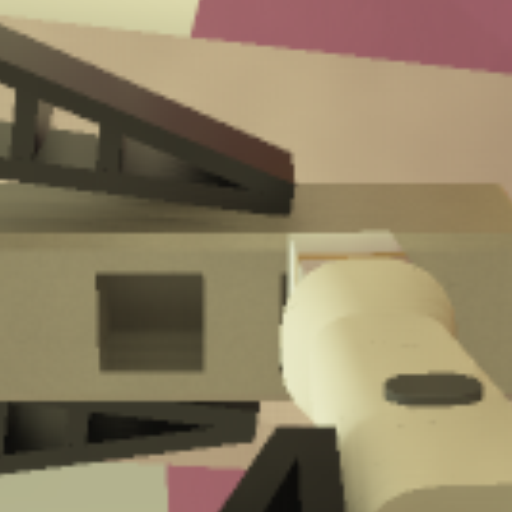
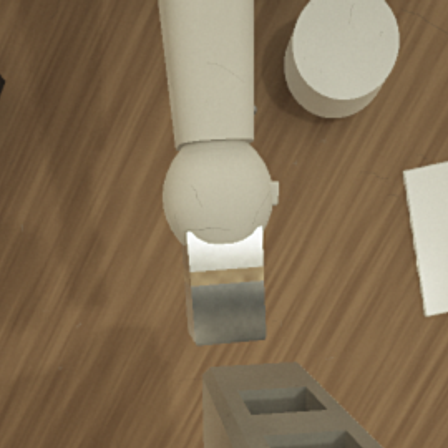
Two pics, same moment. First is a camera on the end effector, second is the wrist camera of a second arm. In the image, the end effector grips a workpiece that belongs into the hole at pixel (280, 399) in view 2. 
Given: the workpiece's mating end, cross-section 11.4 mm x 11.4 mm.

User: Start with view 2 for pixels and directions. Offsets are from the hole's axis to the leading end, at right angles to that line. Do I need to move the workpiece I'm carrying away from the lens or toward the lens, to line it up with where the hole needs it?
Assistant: I need to move it away from the lens.
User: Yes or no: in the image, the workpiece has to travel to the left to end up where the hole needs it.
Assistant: No
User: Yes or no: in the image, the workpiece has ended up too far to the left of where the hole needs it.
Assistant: Yes
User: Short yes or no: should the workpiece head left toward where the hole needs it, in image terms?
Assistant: No
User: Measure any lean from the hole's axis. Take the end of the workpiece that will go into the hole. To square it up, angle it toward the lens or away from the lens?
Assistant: Away from the lens
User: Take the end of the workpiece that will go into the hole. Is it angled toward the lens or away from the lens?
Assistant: Toward the lens
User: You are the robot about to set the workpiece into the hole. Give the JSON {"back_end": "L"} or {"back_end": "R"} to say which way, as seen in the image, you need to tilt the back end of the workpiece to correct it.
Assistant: {"back_end": "R"}
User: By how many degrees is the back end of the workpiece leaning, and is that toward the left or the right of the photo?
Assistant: 3.0°, toward the left.
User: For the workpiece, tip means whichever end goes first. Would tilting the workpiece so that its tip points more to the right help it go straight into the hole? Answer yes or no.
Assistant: no
